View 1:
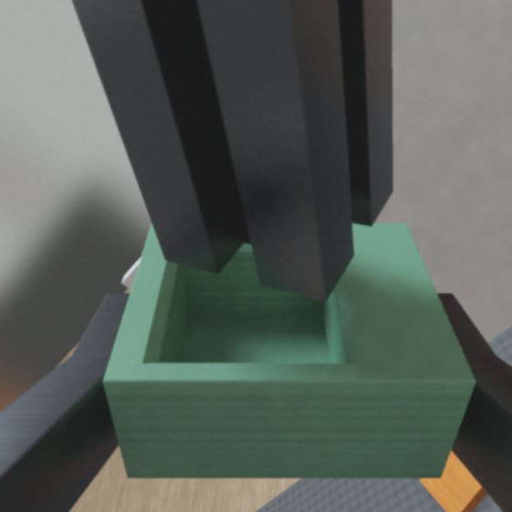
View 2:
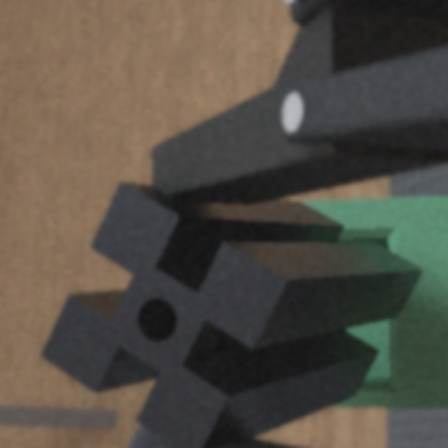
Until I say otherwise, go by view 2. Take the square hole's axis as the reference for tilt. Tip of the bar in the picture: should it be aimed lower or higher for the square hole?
lower

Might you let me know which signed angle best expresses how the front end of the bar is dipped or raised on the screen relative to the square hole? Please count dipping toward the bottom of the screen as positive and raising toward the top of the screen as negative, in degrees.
-3°

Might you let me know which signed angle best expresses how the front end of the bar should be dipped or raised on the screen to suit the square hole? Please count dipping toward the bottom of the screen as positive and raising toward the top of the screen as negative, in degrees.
+3°

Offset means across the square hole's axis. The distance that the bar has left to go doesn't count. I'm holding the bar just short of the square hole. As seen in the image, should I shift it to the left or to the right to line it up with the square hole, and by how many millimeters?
To the left, 4.8 mm

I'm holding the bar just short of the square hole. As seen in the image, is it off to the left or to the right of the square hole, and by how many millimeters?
To the right, 4.8 mm

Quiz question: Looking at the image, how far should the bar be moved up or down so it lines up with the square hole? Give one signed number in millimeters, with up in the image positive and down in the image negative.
-2.4 mm

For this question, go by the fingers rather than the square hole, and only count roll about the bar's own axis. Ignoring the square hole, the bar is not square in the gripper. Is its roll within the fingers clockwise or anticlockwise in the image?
Clockwise

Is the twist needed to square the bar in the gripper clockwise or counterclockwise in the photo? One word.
counterclockwise

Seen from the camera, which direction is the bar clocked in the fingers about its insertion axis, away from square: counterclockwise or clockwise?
clockwise

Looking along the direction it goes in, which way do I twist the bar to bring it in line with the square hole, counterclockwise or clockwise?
Twist it 30° counterclockwise.

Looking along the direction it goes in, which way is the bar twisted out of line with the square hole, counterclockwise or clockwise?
It's twisted 30° clockwise out of line.

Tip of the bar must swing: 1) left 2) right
1

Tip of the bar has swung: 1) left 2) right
2

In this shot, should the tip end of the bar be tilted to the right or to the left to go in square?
It should be tilted to the left.
